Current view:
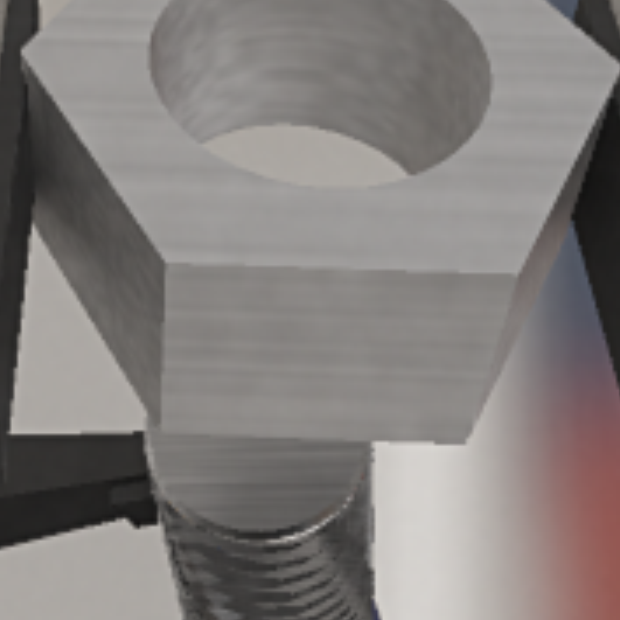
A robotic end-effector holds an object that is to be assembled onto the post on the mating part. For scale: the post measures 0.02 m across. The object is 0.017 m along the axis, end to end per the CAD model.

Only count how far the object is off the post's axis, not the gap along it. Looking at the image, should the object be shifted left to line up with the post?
Yes
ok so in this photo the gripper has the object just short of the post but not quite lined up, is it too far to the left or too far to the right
too far to the right
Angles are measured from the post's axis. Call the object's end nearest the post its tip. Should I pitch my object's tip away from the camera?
Yes.
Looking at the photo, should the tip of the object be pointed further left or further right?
It should be pointed further right.
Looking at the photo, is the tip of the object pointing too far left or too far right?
It's pointing too far left.
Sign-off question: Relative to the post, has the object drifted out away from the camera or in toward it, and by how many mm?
In toward the camera, 1.2 mm
